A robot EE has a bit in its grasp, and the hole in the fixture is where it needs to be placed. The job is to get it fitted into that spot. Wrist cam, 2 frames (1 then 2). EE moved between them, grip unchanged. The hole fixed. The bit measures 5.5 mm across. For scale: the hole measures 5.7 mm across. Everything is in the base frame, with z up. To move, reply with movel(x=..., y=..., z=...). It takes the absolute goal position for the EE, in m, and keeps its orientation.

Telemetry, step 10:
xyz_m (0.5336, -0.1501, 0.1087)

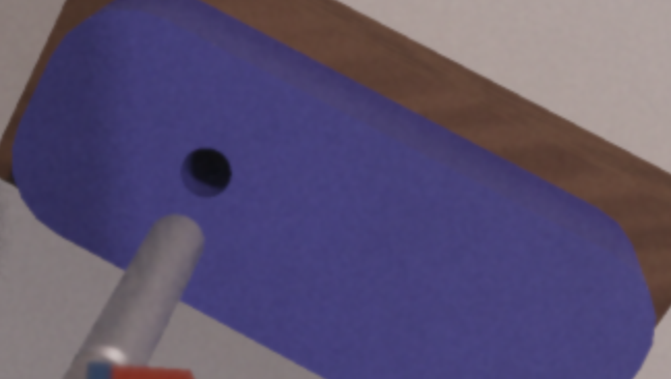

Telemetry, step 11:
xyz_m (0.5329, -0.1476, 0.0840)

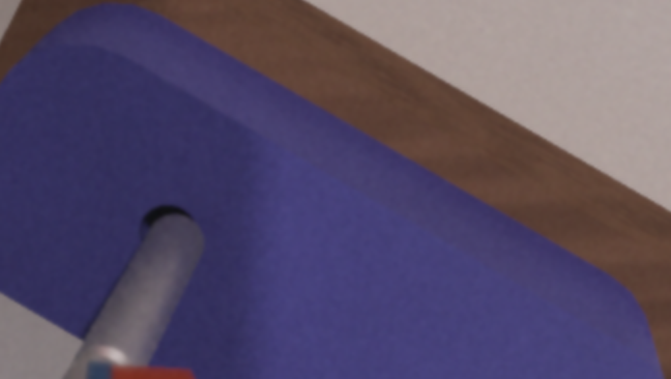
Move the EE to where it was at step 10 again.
movel(x=0.5336, y=-0.1501, z=0.1087)
